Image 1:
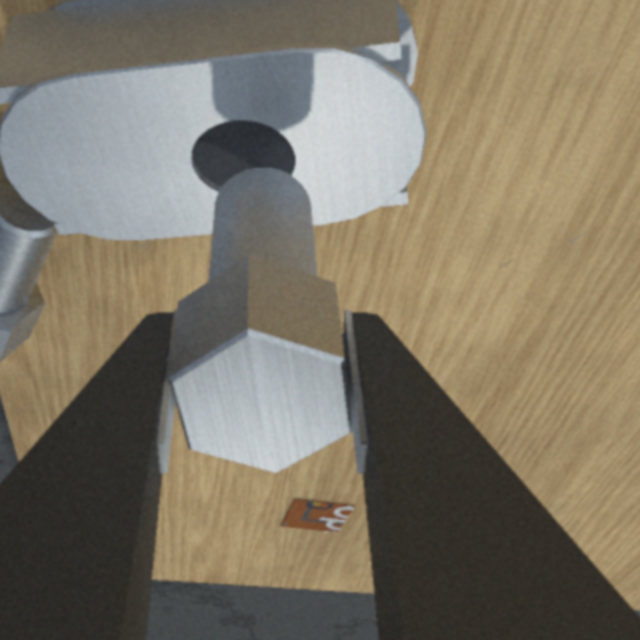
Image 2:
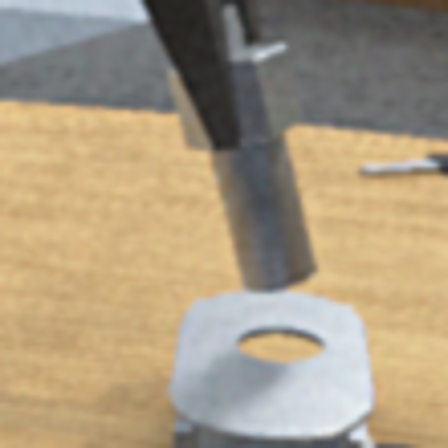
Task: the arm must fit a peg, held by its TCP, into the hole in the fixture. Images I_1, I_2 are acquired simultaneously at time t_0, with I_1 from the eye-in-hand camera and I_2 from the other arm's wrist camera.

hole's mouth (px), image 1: (243, 160)
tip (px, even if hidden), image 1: (262, 208)
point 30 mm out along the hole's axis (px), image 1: (234, 300)
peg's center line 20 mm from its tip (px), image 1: (263, 280)
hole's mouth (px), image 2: (281, 344)
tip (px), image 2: (280, 281)
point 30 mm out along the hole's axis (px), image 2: (286, 201)
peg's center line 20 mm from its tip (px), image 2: (257, 186)
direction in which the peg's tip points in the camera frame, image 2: [0.27, 0.90, 0.33]
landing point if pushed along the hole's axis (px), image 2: (278, 336)
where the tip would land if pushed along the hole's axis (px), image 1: (265, 156)

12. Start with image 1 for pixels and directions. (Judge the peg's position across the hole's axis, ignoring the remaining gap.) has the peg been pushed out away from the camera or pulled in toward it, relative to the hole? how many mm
pulled in toward the camera, 1.3 mm

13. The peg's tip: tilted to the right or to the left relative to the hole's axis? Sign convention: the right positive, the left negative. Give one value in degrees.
-1.1

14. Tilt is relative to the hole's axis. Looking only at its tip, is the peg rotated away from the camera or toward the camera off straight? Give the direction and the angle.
Away from the camera, 15.4°
